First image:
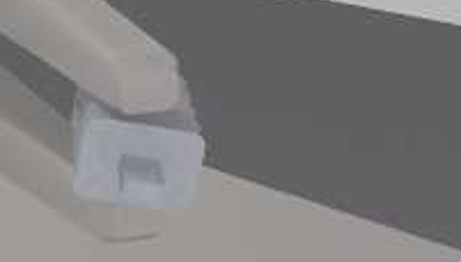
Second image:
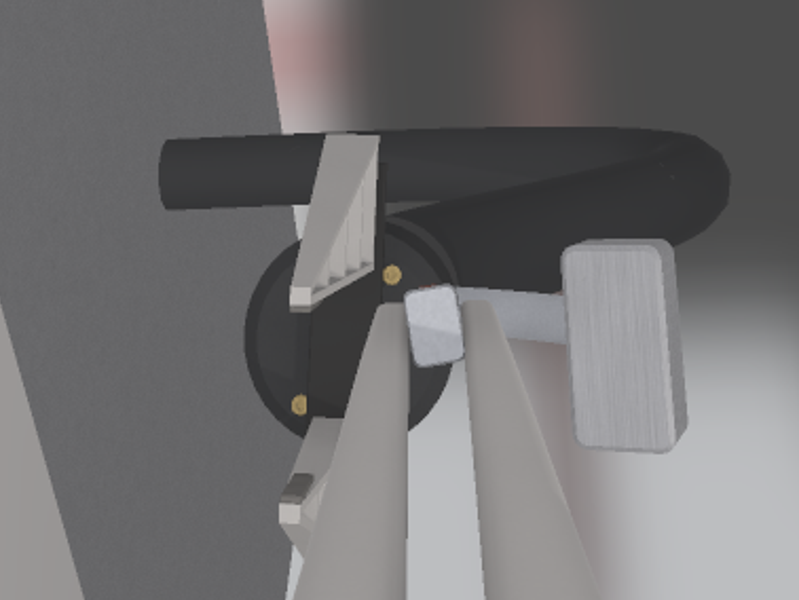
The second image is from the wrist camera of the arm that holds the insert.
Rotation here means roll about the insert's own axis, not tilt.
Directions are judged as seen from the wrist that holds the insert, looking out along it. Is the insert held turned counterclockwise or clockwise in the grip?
Counterclockwise
